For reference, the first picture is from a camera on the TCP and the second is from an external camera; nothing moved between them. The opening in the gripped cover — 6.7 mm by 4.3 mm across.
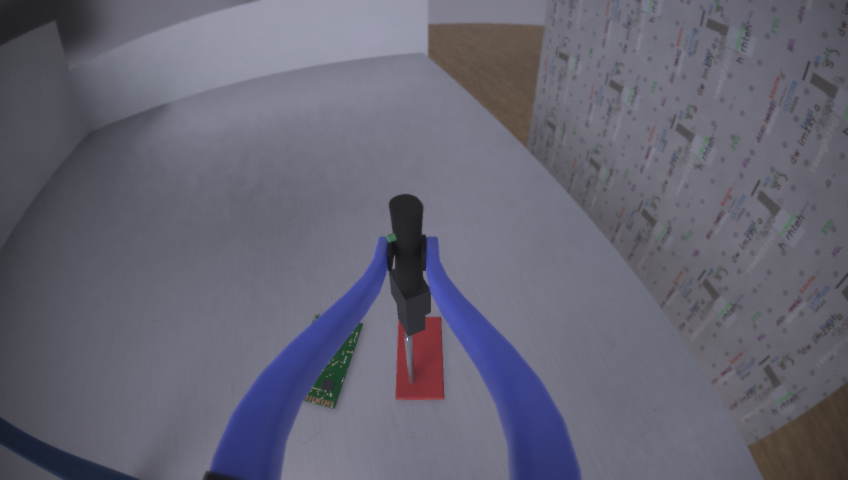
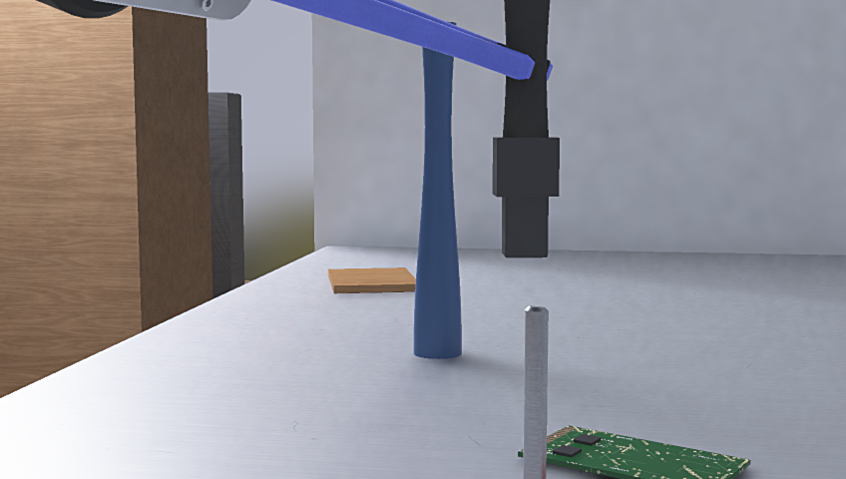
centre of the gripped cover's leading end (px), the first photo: [411, 323]
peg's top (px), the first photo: [408, 333]
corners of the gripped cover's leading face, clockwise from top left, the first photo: [397, 318], [414, 311], [425, 329], [408, 337]
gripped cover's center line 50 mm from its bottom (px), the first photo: [407, 241]
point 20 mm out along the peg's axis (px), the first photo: [406, 309]
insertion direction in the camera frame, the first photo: [0.01, 0.72, 0.70]
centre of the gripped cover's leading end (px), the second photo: [524, 255]
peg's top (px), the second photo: [536, 306]
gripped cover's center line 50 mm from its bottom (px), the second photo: [526, 57]
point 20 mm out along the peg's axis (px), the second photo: [537, 229]
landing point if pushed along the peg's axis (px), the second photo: [523, 307]
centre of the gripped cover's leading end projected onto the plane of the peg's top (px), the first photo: [412, 339]
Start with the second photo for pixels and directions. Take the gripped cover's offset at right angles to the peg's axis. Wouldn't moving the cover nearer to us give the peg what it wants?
No
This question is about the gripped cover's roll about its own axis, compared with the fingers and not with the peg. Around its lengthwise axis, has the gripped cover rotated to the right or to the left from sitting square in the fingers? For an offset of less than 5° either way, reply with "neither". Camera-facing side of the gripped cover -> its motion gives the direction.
right
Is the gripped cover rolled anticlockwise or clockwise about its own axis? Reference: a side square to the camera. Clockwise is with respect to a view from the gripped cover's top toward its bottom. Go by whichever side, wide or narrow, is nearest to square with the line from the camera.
anticlockwise
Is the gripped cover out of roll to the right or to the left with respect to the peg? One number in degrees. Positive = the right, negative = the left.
26
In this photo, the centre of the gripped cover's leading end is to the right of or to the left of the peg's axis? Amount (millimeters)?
left, 3.3 mm
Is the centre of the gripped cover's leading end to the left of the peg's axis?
yes
